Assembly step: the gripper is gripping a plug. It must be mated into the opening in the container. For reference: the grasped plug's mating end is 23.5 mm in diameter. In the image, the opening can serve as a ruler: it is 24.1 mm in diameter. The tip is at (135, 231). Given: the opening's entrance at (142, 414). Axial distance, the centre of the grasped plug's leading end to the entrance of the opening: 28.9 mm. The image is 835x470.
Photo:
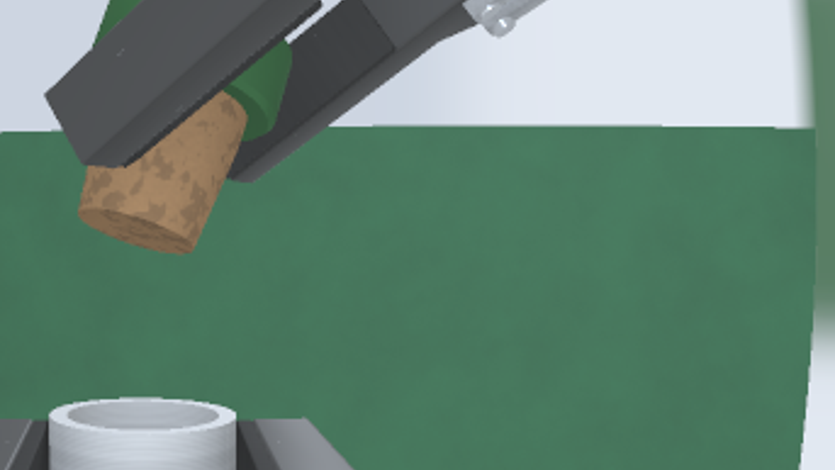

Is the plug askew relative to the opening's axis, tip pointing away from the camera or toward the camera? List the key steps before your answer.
If it were straight, the plug would be seen about 90° from end-on
It's seen about 103° from end-on
Its tail end leans 103 - 90 = 13° away from the camera, so its tip points toward the camera
=> Toward

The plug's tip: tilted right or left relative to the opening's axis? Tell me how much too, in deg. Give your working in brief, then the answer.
Tip at (135, 231)
10 mm back along its center line: (154, 174)
If it were straight, that would be at (135, 168)
The difference has a component of 18.5 px right
At about 6.26 px/mm, that's 18.5 / 6.26 = 3.0 mm
Its tail end leans asin(3.0 / 10) = 17° that way, so its tip points left
=> Left, 17°
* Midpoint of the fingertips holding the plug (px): (162, 144)
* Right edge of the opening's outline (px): (218, 414)
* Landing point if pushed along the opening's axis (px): (134, 412)
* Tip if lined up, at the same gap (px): (143, 231)
